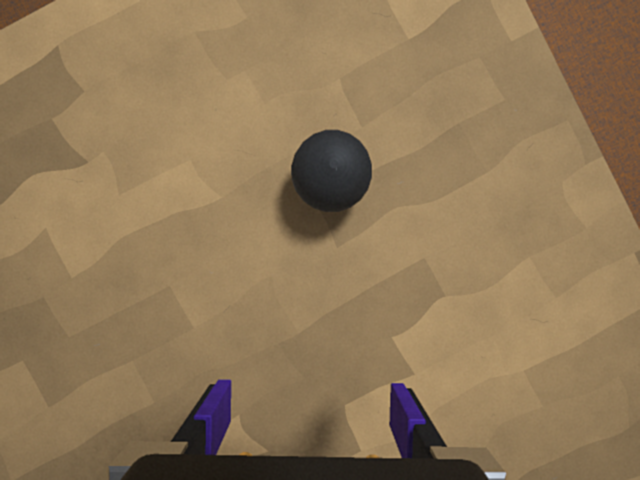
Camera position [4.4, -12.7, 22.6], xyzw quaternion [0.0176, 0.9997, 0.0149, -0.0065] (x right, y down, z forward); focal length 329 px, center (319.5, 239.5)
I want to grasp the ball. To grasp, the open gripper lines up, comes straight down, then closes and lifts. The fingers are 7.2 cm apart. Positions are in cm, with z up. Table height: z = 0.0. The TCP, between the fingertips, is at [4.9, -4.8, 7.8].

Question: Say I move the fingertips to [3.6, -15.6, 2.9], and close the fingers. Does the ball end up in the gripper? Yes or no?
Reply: Yes

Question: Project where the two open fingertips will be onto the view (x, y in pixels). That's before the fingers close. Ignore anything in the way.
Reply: [265, 178] and [386, 182]
